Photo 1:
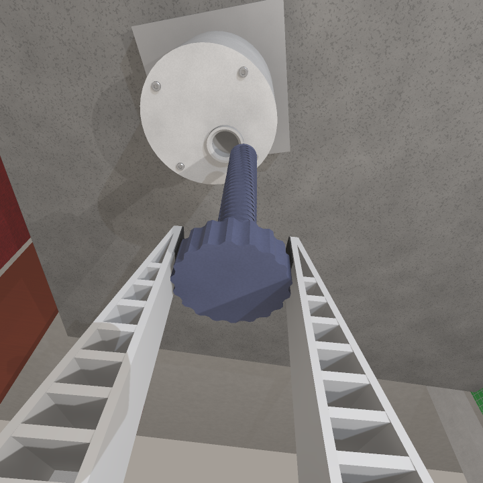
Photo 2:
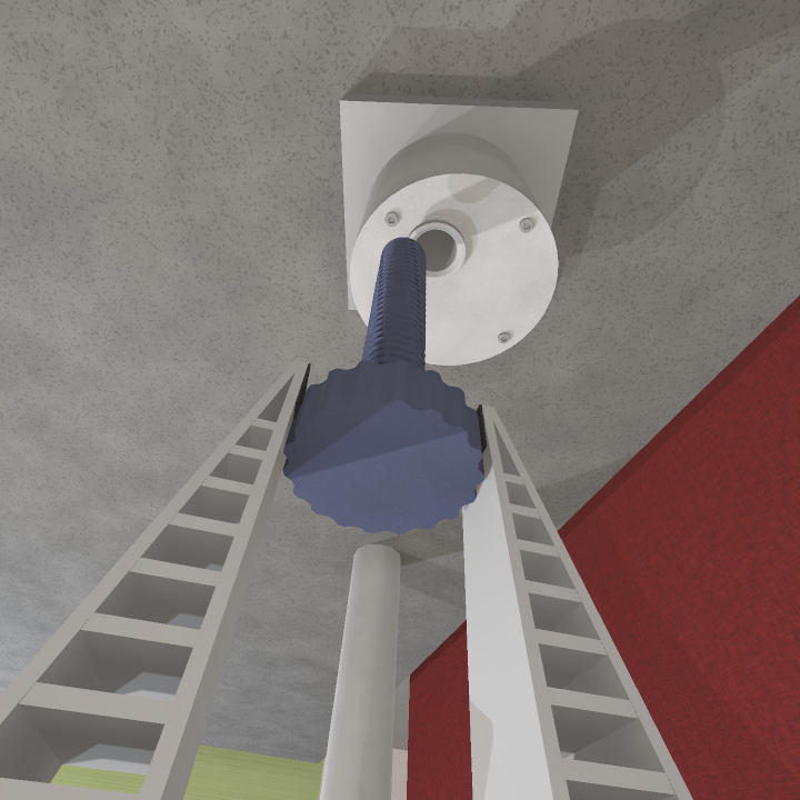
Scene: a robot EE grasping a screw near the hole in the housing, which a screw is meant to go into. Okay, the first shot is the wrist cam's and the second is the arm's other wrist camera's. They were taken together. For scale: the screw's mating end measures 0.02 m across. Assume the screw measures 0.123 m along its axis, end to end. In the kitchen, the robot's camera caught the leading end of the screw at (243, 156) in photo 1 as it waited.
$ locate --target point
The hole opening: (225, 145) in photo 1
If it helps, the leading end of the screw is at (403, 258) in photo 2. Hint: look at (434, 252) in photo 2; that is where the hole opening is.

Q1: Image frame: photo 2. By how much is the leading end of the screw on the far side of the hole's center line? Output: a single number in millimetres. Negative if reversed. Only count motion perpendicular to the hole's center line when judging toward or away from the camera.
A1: -4.0
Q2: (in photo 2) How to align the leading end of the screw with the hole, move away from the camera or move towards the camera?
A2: Away
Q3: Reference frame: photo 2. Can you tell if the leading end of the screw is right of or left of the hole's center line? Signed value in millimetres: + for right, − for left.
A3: -14.0
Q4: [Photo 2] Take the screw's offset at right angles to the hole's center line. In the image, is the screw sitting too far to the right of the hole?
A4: No
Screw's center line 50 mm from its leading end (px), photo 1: (240, 192)
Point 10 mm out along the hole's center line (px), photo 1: (224, 150)
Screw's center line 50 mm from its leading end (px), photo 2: (397, 317)
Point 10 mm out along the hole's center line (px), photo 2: (435, 262)
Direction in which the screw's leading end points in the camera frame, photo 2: [0.05, -0.64, 0.77]
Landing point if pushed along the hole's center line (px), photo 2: (404, 244)
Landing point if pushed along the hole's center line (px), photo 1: (244, 147)
